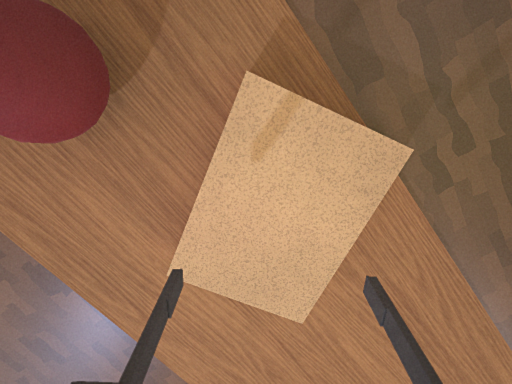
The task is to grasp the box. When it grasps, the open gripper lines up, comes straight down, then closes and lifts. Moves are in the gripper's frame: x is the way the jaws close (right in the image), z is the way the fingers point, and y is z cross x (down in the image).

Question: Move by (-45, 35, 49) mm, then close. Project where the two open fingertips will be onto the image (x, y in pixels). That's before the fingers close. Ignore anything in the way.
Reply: (135, 271) and (259, 276)

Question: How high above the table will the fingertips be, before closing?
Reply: 17 mm

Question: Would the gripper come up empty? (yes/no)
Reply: yes
